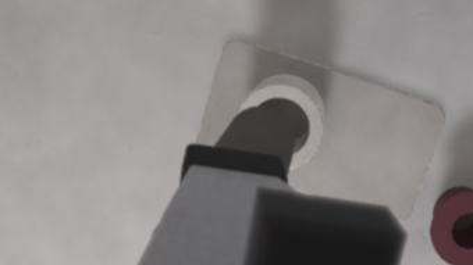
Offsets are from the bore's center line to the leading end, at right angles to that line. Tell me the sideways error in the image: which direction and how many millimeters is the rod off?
Left, 3.3 mm
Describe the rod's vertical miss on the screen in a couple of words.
Too far up
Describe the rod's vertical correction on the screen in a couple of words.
Move it down
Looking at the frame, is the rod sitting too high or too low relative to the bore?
Too high
